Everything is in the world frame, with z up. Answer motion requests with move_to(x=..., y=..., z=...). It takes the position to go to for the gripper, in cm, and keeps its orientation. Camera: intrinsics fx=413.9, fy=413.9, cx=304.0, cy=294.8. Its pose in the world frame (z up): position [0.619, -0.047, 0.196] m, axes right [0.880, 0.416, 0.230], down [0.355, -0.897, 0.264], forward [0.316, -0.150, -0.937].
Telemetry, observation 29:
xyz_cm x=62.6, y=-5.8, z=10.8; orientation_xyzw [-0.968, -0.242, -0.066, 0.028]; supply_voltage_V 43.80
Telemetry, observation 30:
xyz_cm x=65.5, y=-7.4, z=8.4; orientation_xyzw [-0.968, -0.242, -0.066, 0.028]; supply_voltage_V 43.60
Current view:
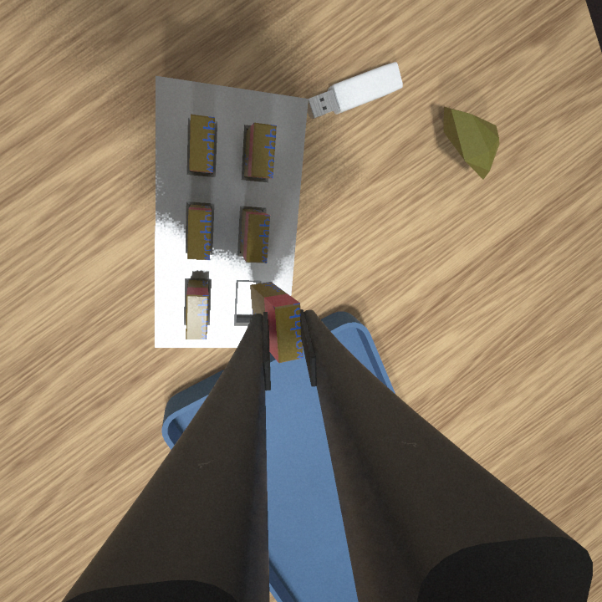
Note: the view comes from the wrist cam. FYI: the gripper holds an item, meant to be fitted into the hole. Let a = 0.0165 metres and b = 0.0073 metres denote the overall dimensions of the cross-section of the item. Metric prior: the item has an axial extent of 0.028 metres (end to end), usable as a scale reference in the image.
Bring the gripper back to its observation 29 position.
move_to(x=62.6, y=-5.8, z=10.8)
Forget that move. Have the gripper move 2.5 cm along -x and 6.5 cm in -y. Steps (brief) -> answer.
Now at x=65.5, y=-7.4, z=8.4
Move by x=-2.5, y=-6.5, z=0.0
x: 65.5 - 2.5 = 63.0
y: -7.4 - 6.5 = -13.9
z: 8.4 + 0.0 = 8.4
=> move_to(x=63.0, y=-13.9, z=8.4)
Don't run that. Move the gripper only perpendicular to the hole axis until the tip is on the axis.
move_to(x=65.6, y=-8.1, z=8.4)
